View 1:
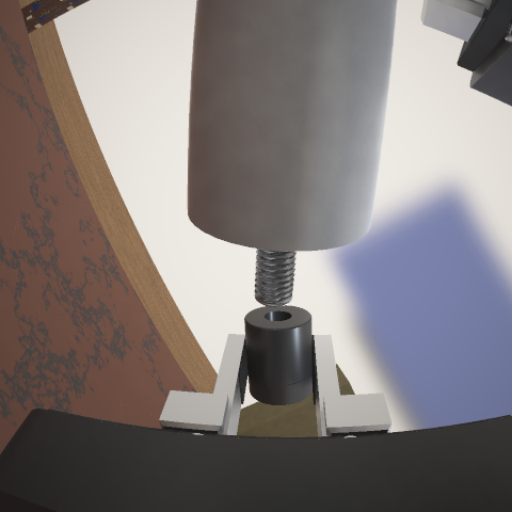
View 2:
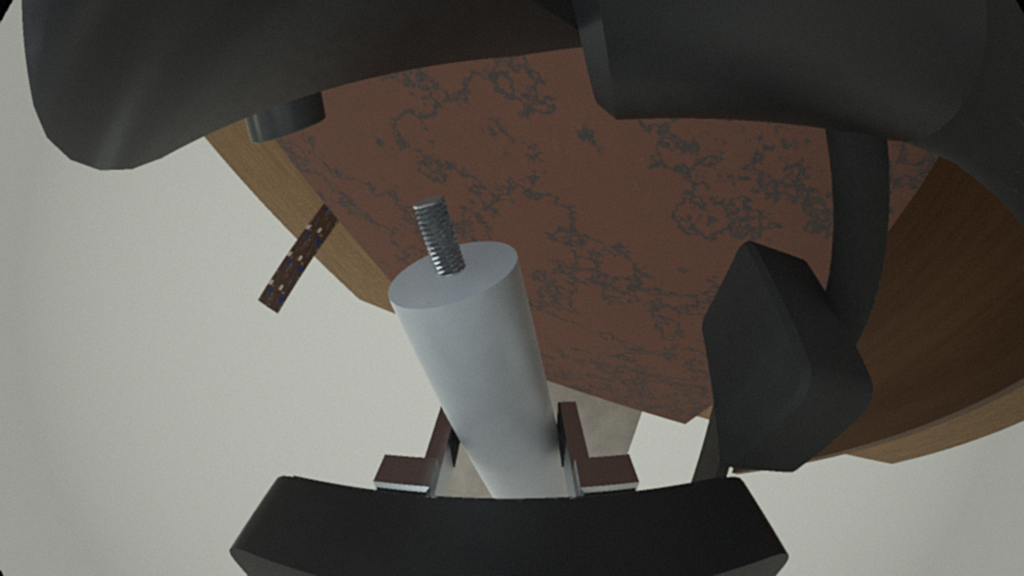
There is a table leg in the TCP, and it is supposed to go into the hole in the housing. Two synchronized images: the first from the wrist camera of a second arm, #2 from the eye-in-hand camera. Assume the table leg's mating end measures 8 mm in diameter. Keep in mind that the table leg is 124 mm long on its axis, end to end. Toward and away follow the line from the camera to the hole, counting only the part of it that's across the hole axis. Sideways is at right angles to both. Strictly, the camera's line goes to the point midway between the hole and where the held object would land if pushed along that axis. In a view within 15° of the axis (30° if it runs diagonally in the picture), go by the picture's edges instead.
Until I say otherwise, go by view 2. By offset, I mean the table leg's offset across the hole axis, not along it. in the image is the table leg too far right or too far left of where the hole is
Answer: too far right
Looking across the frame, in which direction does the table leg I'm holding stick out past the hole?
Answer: To the right.
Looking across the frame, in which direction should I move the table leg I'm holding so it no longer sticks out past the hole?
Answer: To the left.
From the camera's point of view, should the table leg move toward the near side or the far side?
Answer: Toward the far side.
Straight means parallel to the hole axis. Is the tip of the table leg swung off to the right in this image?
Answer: No.
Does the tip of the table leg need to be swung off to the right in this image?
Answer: Yes.
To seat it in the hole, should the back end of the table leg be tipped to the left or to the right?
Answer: left
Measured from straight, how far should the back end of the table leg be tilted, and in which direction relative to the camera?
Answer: 13°, away from the camera
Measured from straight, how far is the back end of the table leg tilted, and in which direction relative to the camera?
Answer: 13°, toward the camera
